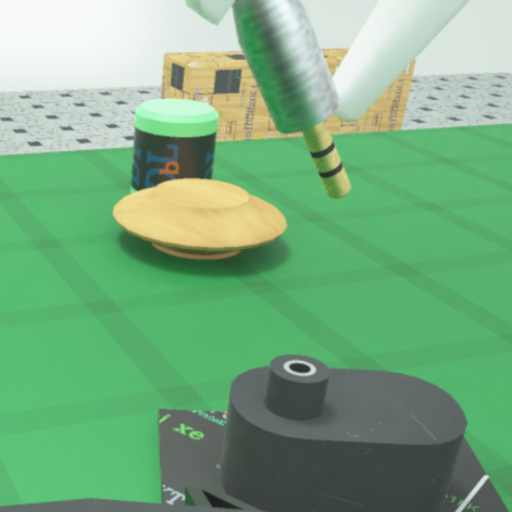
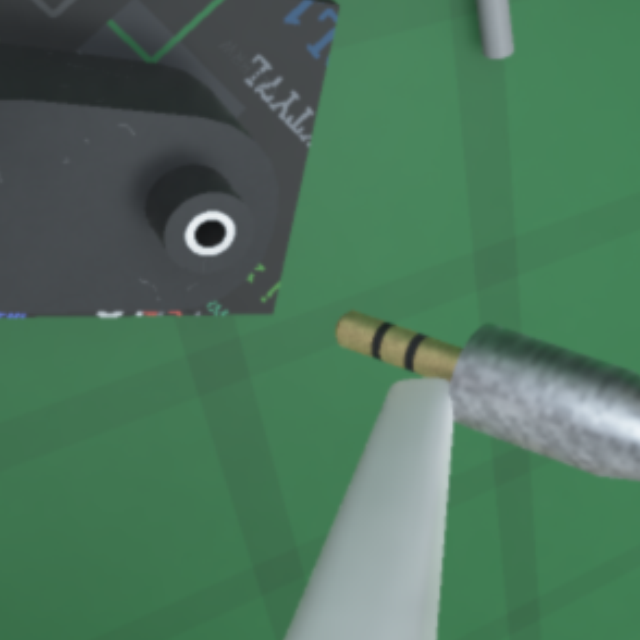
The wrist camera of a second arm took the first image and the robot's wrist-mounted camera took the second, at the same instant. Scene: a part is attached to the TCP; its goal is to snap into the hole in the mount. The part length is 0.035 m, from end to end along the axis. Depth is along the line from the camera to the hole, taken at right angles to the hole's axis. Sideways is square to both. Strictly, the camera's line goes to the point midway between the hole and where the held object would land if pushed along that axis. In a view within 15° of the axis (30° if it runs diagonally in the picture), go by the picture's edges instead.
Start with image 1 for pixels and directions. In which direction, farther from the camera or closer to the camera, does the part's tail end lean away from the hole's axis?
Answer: closer
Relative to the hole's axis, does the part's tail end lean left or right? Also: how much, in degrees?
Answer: 27° left
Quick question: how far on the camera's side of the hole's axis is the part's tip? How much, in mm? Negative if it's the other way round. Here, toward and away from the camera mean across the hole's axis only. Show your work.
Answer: Image 1: tip at (340,193), hole at (299,368)
Image 2: tip at (343,326), hole at (210,233)
Let g be the gap along the axis, d the offset away from image 1's camera, and s the offset to the right in image 1
s ≈ 1.5 mm
In image 1 it looks 26.6 mm out along the axis: 0.89 g + 0.46 d = 26.6
In image 2 it looks 5.1 mm across the axis (right is positive): -0.8 d - 0.6 s = 5.1
Solving: g = 33.8 mm, d = -7.5 mm
Final answer: 7.5
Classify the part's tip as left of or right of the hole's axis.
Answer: right
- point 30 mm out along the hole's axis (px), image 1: (329,202)
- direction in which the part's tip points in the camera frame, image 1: [0.48, 0.68, 0.55]
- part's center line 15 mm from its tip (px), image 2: (485,376)
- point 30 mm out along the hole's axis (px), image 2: (307,373)
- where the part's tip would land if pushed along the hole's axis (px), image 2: (224,173)
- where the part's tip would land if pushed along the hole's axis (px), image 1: (304,389)
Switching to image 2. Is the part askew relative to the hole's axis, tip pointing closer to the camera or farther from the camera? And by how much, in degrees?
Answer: 15° closer
